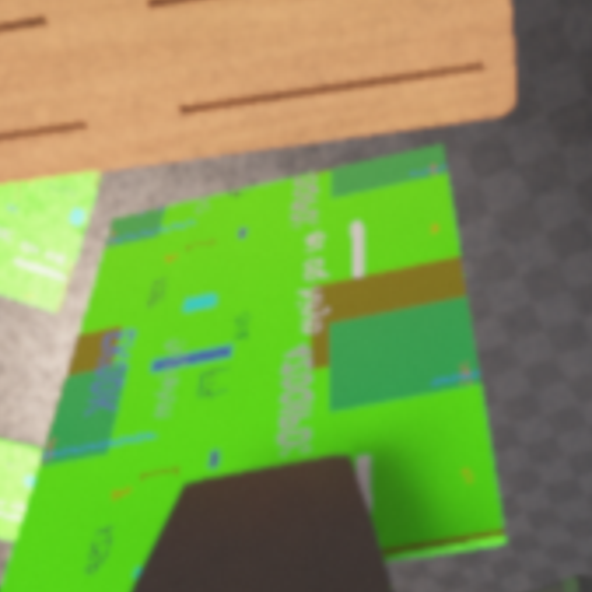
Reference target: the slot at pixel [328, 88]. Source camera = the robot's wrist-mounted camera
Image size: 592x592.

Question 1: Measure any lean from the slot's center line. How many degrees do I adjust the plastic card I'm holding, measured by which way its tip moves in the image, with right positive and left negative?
2°
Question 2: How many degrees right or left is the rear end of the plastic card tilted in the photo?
2° right.
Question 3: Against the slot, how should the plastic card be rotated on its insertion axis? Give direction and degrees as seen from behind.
Clockwise 3°
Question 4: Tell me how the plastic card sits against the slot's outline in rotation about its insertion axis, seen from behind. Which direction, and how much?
Counterclockwise, 3 degrees
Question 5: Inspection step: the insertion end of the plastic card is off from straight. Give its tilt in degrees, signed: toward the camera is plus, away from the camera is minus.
-7°
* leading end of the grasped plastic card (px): (274, 184)
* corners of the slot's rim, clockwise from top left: (182, 105), (480, 61), (481, 71), (184, 114)
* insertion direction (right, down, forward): [0.04, -0.76, 0.64]
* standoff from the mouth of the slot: 31 mm
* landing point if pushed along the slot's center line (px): (288, 82)
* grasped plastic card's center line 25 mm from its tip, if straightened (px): (260, 283)
